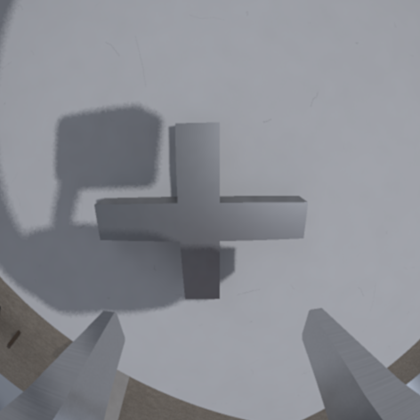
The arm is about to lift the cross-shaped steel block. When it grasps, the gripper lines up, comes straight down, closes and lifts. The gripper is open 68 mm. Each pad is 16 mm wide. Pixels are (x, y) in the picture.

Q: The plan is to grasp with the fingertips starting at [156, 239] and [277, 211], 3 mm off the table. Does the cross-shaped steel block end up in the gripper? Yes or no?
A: No
